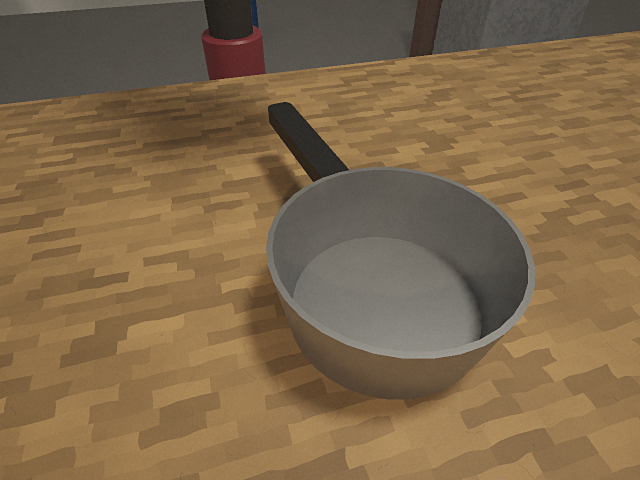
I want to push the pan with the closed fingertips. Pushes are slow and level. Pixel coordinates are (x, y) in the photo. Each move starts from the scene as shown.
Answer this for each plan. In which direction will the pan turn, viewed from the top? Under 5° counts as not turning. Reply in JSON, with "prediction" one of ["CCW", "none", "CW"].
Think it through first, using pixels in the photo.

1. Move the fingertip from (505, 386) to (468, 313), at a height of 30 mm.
Center of mass: (382, 275)
Looking along the push, its line passes 38 mm right of the center of mass.
Pushing on the right turns it counterclockwise.
Answer: {"prediction": "CCW"}

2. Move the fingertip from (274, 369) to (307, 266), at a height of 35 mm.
Center of mass: (382, 275)
Looking along the push, its line passes 47 mm left of the center of mass.
Pushing on the left turns it clockwise.
Answer: {"prediction": "CW"}

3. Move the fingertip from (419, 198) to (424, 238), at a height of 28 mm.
Center of mass: (382, 275)
Looking along the push, its line passes 29 mm left of the center of mass.
Pushing on the left turns it clockwise.
Answer: {"prediction": "CW"}

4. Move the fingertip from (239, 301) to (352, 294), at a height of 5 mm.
Center of mass: (382, 275)
The line of the push goes through the center of mass.
That leaves almost no lever to turn it.
Answer: {"prediction": "none"}

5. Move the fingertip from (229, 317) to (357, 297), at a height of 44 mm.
Center of mass: (382, 275)
Looking along the push, its line passes 30 mm right of the center of mass.
Pushing on the right turns it counterclockwise.
Answer: {"prediction": "CCW"}
